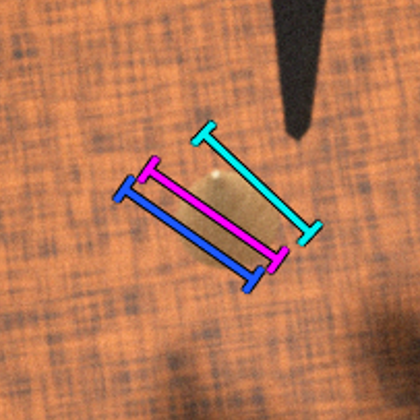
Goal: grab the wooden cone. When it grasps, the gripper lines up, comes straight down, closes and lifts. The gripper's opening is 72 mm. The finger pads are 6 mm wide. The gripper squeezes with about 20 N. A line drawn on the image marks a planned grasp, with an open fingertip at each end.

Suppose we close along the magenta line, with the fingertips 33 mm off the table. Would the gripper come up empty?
Yes.
